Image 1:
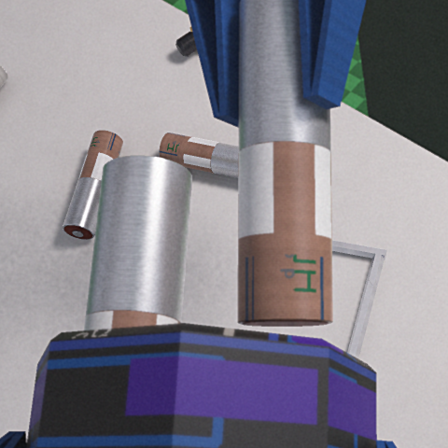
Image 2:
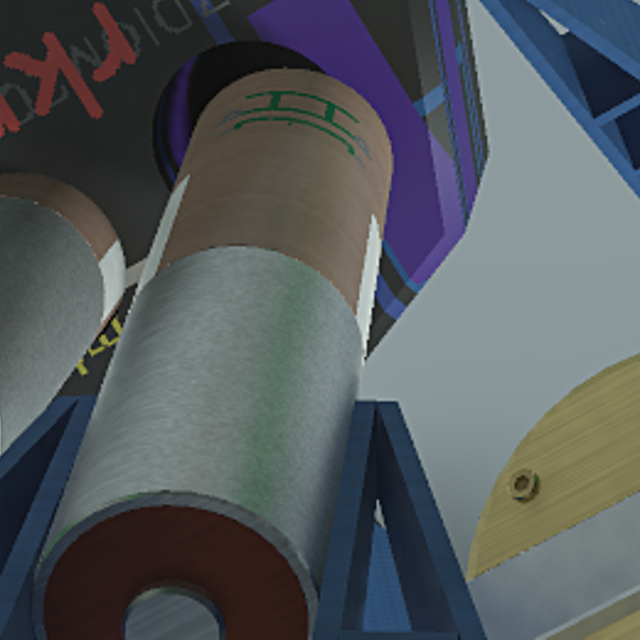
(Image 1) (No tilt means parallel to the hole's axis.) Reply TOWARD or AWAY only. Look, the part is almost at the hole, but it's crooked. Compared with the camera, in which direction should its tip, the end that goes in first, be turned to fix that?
TOWARD
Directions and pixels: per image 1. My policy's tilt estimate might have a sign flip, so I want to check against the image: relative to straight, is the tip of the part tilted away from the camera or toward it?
The tip is tilted away from the camera.
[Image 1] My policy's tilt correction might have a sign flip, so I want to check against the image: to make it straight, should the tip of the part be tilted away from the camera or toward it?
The tip should be tilted toward the camera.
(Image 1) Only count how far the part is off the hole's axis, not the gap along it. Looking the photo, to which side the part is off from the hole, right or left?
Right
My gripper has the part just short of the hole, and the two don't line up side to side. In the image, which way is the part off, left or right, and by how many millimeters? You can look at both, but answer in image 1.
Right, 4 mm
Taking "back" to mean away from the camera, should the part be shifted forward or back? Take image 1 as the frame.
back
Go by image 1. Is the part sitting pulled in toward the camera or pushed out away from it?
Pulled in toward the camera, 3 mm.
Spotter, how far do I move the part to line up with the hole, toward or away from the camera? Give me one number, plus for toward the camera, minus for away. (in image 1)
-3 mm
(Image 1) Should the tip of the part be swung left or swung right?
It should be swung left.
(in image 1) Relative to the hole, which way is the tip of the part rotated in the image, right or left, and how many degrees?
Right, 2 degrees
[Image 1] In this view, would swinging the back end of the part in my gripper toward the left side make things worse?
Yes
